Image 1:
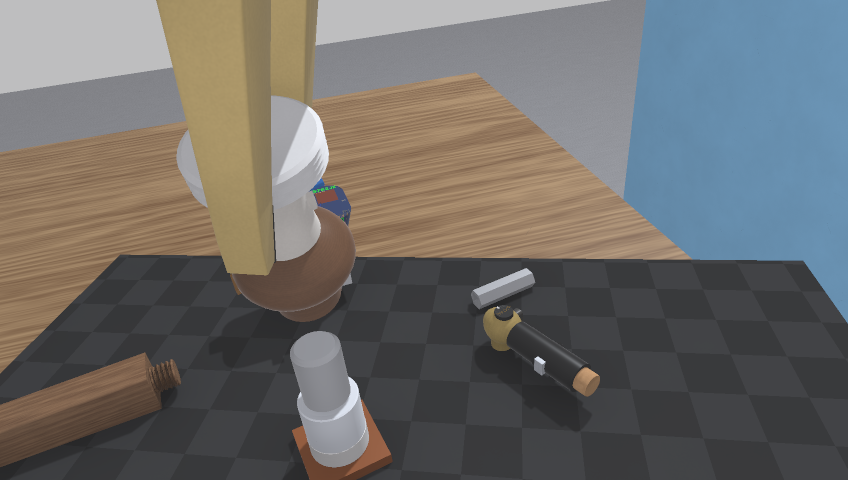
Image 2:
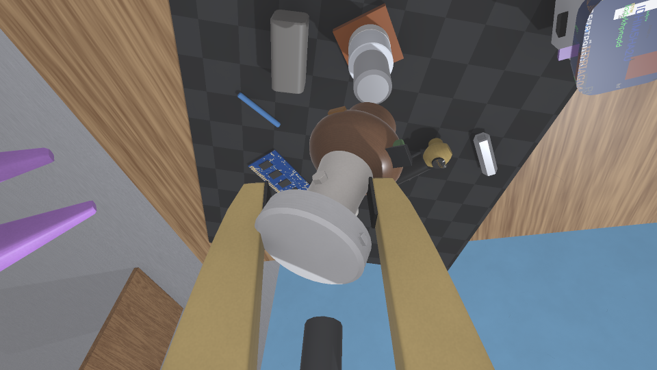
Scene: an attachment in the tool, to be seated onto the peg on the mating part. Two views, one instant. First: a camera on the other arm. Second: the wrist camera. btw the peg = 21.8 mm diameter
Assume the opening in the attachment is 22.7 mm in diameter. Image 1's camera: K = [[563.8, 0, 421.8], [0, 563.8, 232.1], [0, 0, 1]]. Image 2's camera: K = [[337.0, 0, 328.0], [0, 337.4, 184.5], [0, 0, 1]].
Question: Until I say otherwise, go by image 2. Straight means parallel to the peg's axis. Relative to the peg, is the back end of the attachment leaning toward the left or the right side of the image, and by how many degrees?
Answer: Toward the left side, 18 degrees
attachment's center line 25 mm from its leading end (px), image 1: (293, 255)
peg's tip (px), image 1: (314, 345)
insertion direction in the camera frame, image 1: [0.09, 0.84, 0.54]
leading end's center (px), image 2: (370, 125)
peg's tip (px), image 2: (372, 89)
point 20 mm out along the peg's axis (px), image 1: (304, 309)
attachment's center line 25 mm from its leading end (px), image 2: (355, 155)
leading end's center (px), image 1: (308, 293)
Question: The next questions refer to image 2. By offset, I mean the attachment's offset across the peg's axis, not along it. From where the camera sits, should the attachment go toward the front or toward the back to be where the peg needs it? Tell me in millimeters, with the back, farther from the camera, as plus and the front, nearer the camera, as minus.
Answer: -3.5 mm
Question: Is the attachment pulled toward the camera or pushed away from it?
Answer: pushed
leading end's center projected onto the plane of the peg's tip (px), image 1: (322, 348)
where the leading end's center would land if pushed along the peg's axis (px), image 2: (368, 95)
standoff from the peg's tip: 30.1 mm
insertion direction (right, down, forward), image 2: [0.05, -0.68, 0.73]
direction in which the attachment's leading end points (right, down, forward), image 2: [0.36, -0.67, 0.65]
